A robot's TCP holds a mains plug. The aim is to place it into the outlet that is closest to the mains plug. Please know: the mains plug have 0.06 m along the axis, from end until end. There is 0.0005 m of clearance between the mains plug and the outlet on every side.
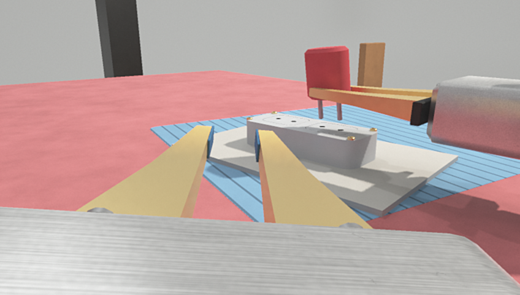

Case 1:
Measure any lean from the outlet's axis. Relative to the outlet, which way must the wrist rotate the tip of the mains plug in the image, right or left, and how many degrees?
Left, 6 degrees
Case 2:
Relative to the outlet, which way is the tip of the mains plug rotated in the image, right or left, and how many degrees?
Right, 6 degrees
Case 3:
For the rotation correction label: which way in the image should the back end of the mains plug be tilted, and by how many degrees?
Right, 6°
